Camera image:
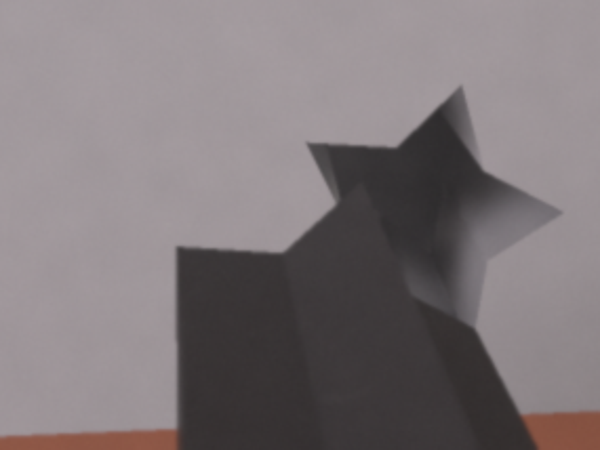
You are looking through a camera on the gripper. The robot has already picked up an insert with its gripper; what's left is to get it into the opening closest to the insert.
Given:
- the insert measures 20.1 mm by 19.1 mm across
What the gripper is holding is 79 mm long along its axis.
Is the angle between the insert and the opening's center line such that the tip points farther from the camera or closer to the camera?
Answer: closer
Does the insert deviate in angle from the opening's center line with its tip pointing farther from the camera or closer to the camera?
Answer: closer
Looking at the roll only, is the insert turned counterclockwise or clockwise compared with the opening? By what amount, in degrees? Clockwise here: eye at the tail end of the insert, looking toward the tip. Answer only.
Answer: 2° clockwise
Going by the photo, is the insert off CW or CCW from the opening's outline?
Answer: It's off 2° CW.
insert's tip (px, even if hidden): [309, 326]
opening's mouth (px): [423, 218]
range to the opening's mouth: 11.5 cm
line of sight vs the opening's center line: 16°
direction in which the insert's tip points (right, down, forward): [-0.05, -0.15, 0.99]
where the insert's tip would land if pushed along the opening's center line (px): [299, 238]
